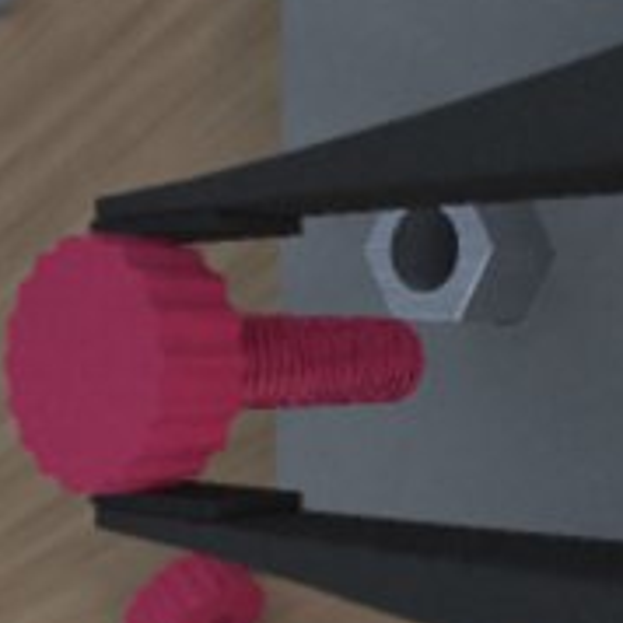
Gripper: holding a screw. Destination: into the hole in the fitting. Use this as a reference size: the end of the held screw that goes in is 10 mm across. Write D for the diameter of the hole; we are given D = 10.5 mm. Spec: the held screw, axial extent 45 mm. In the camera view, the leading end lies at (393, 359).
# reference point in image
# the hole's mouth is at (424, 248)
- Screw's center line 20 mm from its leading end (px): (270, 361)
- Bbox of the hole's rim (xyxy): [390, 205, 459, 292]
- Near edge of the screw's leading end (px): (426, 361)
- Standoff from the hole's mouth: 7.8 mm
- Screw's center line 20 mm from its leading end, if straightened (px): (270, 361)
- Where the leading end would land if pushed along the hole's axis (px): (434, 359)
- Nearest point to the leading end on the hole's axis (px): (382, 245)
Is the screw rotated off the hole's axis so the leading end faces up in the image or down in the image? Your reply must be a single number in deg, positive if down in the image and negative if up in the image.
0
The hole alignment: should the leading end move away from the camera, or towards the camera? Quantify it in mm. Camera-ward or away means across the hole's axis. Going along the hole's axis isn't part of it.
2.1 mm away
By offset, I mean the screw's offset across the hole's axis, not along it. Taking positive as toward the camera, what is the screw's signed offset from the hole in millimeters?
+2.1 mm
